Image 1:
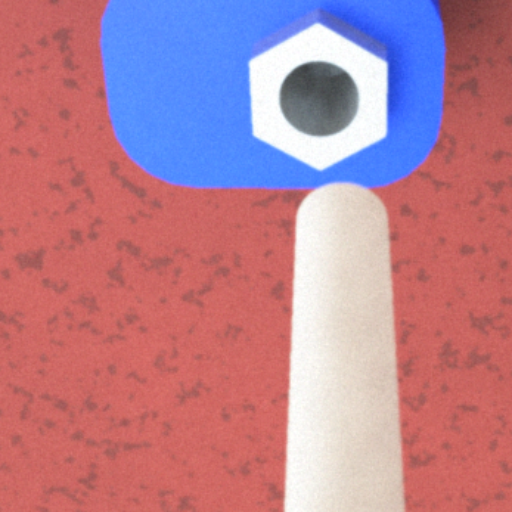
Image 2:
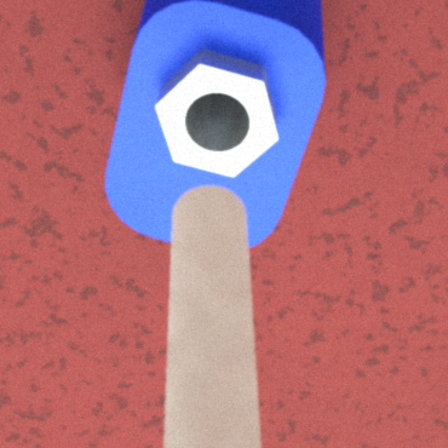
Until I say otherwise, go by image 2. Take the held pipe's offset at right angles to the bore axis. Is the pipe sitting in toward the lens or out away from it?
in

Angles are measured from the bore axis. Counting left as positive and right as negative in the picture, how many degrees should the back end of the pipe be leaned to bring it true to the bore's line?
4°
